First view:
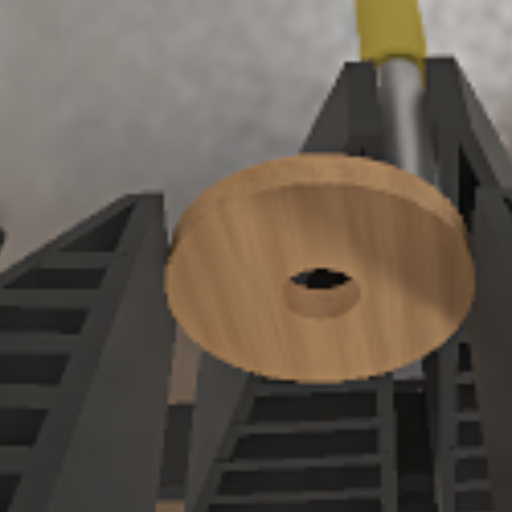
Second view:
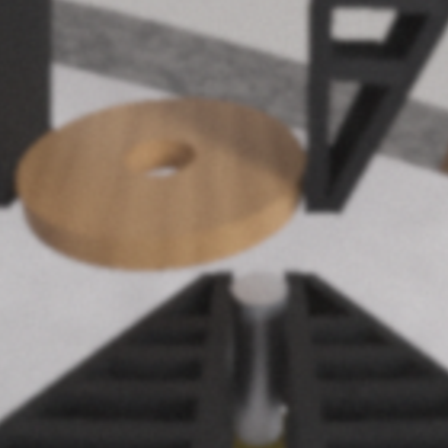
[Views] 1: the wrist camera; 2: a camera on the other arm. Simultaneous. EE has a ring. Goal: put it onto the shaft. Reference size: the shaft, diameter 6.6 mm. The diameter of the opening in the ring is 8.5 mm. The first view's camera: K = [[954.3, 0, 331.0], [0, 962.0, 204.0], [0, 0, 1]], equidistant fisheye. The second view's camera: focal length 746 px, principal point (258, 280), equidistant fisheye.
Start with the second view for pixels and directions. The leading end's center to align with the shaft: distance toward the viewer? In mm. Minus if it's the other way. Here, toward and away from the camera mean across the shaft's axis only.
4
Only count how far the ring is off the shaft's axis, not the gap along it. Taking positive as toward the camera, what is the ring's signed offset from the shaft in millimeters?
-4 mm
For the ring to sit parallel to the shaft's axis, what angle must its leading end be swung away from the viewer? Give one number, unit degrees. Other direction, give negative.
-1
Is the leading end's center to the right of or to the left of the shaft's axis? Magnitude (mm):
11 mm left
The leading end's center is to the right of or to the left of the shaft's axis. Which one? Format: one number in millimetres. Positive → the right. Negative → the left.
-11
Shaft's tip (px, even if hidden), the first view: (414, 205)
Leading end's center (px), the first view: (320, 264)
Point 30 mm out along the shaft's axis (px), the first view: (441, 416)
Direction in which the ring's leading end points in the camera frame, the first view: [-0.02, -0.71, 0.70]
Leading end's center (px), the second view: (162, 187)
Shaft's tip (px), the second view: (259, 287)
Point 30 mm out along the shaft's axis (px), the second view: (261, 49)
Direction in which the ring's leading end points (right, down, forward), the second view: [0.01, 0.79, 0.62]
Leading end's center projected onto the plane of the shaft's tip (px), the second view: (169, 270)
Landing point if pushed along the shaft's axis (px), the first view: (318, 189)
